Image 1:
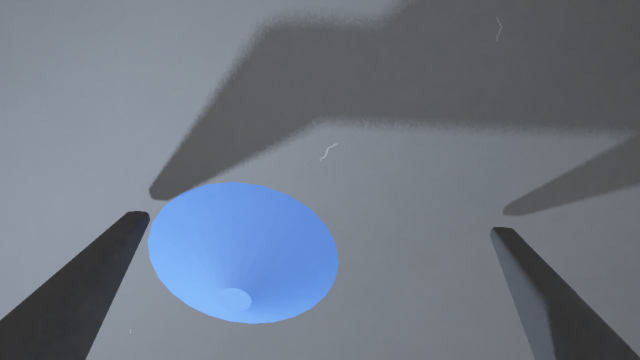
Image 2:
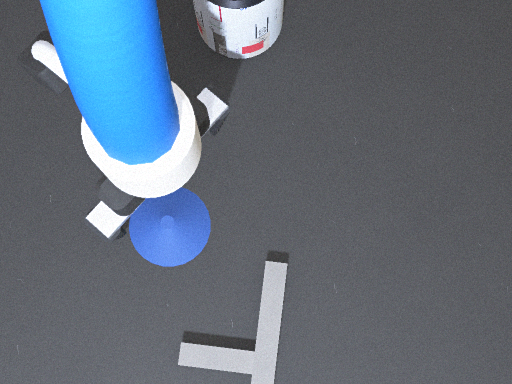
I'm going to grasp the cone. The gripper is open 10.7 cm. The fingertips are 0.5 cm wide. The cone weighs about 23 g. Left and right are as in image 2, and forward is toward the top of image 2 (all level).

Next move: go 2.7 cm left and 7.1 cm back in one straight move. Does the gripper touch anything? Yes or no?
Yes
